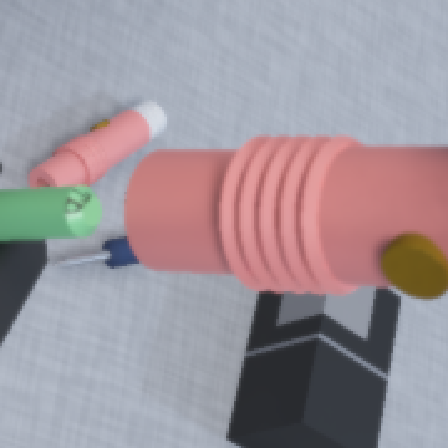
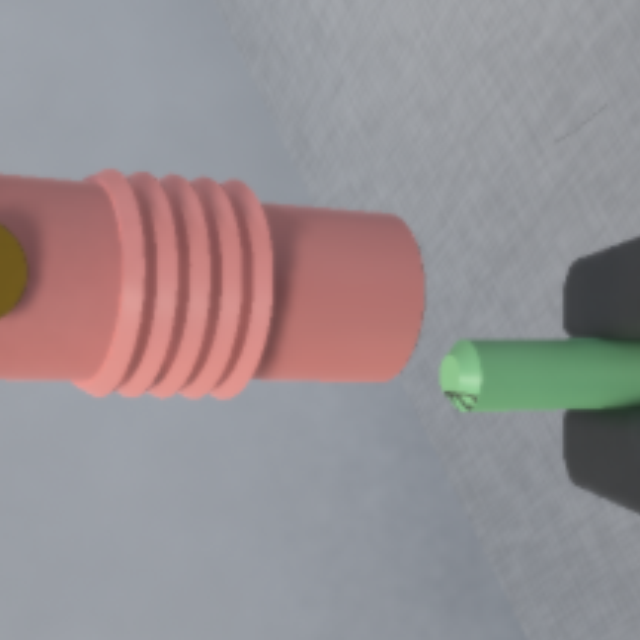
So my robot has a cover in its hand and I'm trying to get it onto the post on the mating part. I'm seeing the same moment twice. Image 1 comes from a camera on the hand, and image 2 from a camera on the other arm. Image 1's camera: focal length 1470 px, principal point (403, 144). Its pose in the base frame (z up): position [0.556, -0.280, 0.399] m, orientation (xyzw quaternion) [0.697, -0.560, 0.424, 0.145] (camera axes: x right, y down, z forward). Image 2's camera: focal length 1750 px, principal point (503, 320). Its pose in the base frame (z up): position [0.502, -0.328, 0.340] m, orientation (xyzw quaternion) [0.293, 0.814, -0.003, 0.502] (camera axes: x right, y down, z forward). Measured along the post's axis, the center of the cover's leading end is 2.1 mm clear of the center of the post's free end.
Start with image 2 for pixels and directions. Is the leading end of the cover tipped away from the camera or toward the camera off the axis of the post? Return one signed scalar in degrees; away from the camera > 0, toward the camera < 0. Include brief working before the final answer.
If it were straight, the cover would be seen about 64° from end-on
It's seen about 61° from end-on
Its rear end leans 64 - 61 = 3° toward the camera, so its leading end points away from the camera
=> 3
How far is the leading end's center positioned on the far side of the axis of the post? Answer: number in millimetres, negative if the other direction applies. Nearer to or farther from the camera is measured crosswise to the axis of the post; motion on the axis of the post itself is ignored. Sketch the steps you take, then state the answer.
Image 2: leading end at (384, 297), post at (449, 376)
Image 1: leading end at (160, 210), post at (91, 210)
Let g be the gap along the axis, d the offset away from image 2's camera, and s the offset downward in image 2
s ≈ -6.2 mm
In image 2 it looks 5.1 mm out along the axis: 0.88 g + 0.47 d + 0.01 s = 5.1
In image 1 it looks 0.3 mm across the axis (down is positive): -0.63 d - 0.77 s = 0.3
Solving: g = 2.1 mm, d = 7.1 mm
=> 7.1
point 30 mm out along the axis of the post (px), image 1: (337, 199)
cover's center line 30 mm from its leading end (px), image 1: (399, 216)
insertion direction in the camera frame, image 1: [-0.89, 0.06, 0.45]
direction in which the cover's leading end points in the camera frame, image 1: [-0.89, 0.00, 0.46]
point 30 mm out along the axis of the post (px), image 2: (63, 383)
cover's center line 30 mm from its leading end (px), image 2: (12, 277)
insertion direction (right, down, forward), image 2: [0.87, 0.00, 0.50]
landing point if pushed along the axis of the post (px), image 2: (407, 298)
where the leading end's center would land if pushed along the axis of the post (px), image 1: (145, 211)
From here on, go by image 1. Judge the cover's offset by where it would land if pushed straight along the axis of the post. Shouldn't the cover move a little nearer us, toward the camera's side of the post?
Yes
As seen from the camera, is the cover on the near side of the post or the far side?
far
